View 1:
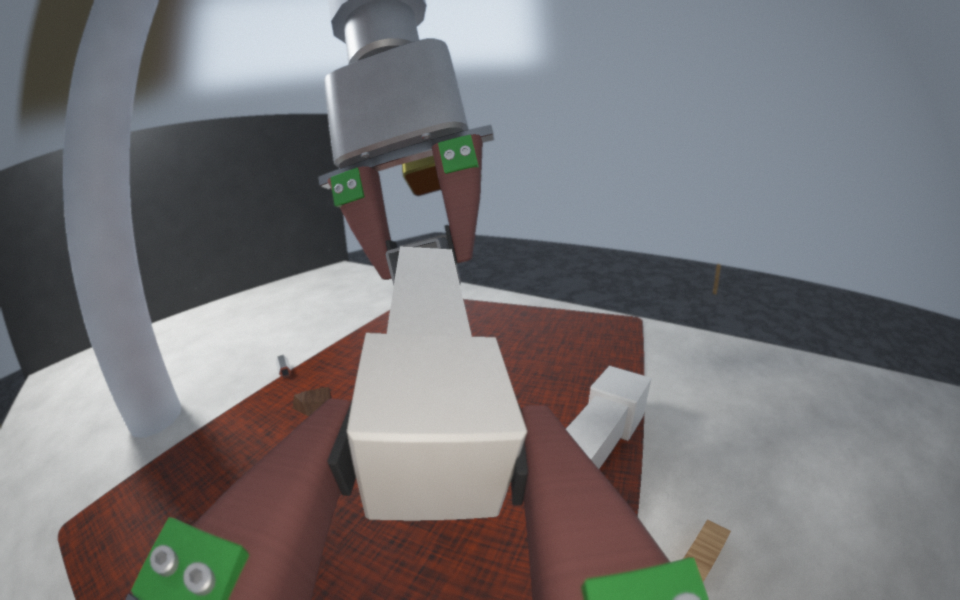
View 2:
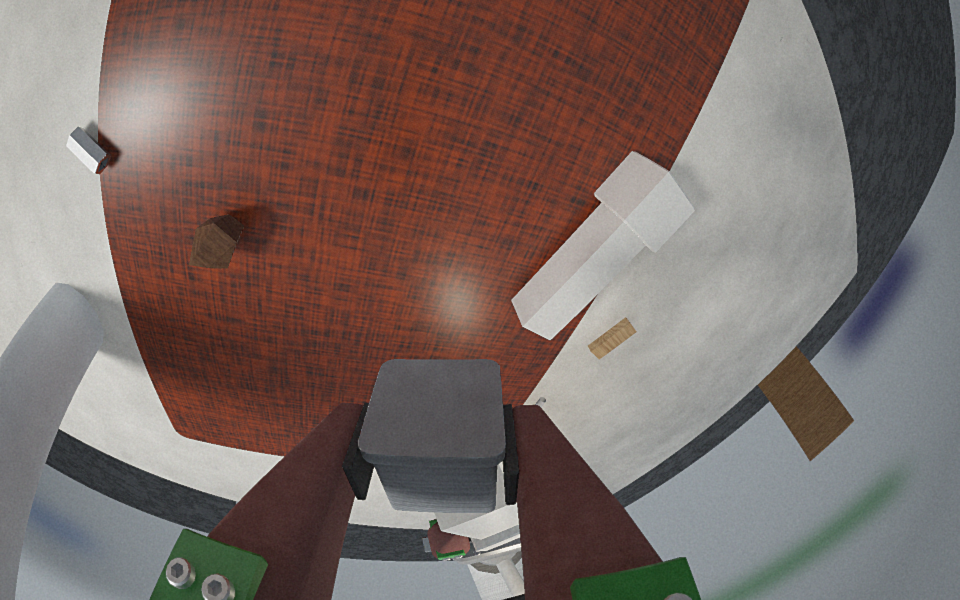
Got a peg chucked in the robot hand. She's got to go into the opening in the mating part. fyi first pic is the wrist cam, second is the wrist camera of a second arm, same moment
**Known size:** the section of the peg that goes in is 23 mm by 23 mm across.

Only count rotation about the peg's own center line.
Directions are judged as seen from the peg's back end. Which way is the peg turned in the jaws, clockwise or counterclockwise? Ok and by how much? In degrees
Clockwise, 6.9°

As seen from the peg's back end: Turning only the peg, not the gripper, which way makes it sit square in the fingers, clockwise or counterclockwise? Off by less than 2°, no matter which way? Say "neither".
Counterclockwise

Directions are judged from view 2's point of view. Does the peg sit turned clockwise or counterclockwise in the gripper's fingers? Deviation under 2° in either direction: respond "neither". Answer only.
Counterclockwise
